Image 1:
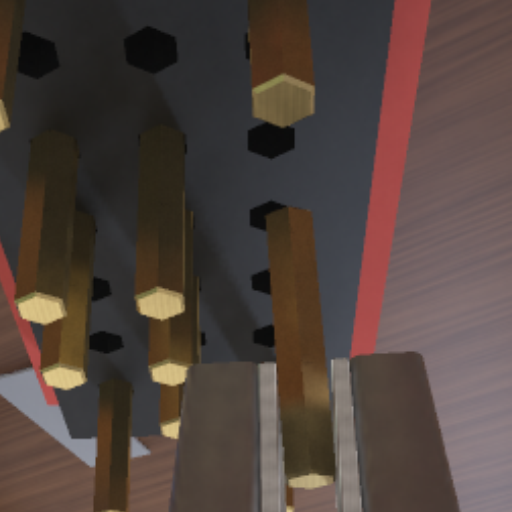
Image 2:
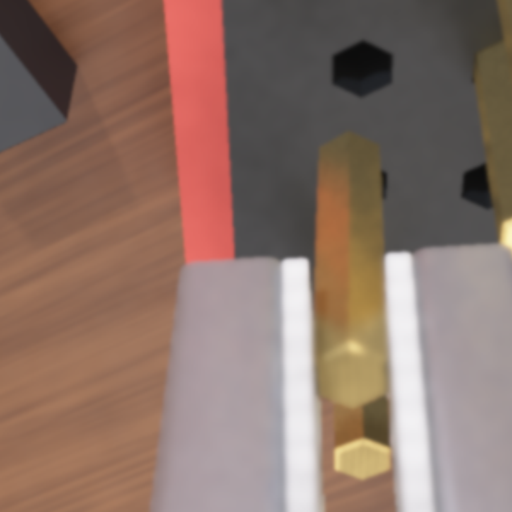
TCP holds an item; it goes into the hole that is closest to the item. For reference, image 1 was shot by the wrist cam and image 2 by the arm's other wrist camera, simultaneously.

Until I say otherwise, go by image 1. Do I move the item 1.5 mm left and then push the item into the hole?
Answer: Not yet. Swing the item's back end 9 degrees towards the camera, pivoting on its leading end. Twist it 3 degrees clockwise, as seen from its back end. Then make that move, and push it straight in.
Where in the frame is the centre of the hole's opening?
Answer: (271, 139)
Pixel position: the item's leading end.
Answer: (288, 218)
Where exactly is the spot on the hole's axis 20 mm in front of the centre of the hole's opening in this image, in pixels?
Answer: (278, 270)
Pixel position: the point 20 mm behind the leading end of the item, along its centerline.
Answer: (302, 378)
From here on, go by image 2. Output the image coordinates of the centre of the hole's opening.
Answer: (362, 69)
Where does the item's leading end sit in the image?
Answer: (350, 159)
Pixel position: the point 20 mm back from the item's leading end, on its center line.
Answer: (350, 286)
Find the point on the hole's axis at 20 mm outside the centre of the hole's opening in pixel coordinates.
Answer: (369, 207)
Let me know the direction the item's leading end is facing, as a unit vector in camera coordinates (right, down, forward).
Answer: [0.06, -0.58, 0.81]
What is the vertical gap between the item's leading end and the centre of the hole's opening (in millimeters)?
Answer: 12.9
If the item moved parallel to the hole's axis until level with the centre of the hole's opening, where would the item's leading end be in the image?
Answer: (346, 73)
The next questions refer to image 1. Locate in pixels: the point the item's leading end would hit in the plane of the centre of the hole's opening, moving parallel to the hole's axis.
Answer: (283, 136)
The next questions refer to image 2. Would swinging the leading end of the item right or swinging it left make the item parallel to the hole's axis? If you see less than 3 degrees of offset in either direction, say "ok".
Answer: ok
